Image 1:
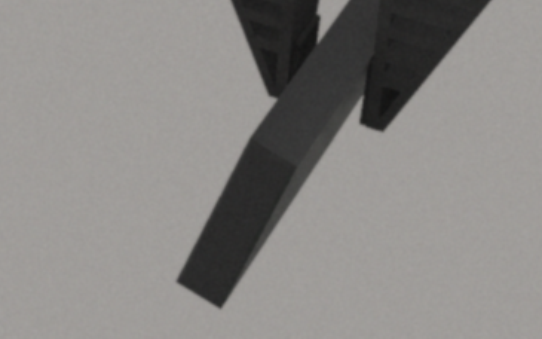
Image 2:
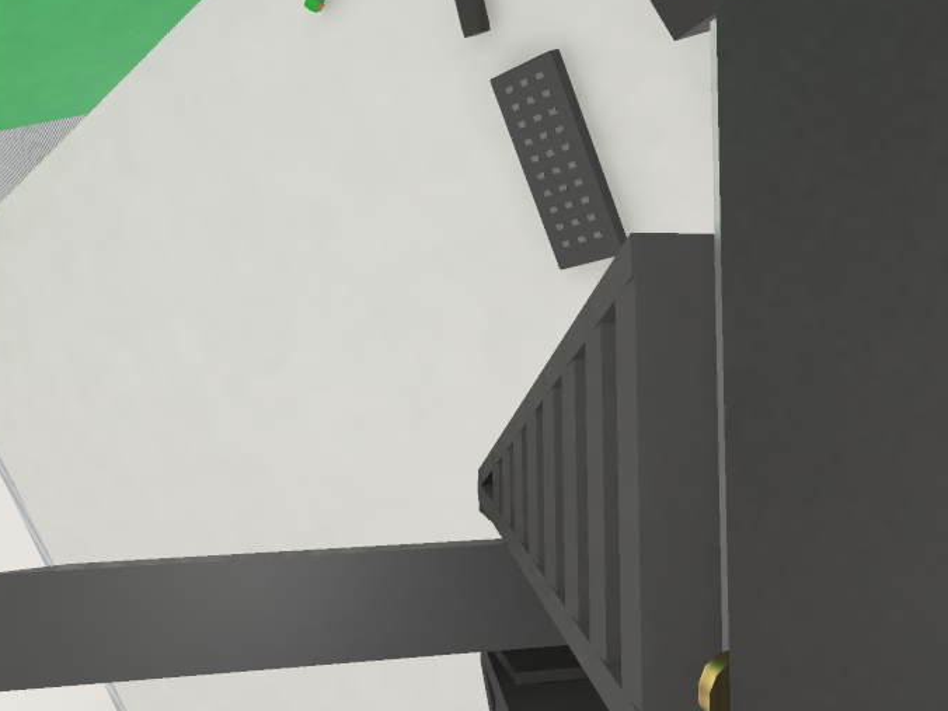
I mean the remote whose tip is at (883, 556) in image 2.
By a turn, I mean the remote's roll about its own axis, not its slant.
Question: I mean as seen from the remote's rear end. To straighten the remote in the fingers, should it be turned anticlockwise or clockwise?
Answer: clockwise
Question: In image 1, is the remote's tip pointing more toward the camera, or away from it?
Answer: toward
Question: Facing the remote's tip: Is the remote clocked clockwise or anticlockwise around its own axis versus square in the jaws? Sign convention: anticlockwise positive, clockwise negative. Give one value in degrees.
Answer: -16
